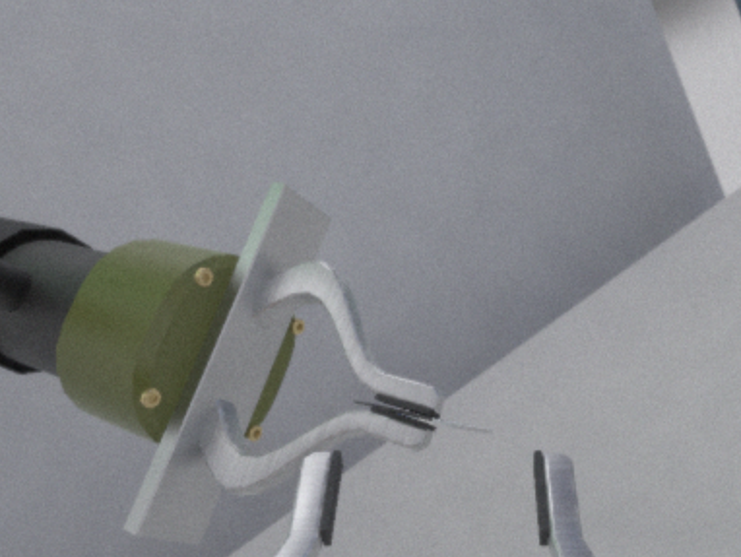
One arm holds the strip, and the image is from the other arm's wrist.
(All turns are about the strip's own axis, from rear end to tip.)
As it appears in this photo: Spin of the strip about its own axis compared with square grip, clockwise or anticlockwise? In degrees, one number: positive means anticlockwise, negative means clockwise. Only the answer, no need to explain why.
10

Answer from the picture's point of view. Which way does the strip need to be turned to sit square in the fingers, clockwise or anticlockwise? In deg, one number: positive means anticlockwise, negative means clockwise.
-10

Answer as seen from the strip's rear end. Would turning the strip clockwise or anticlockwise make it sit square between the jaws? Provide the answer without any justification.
Anticlockwise
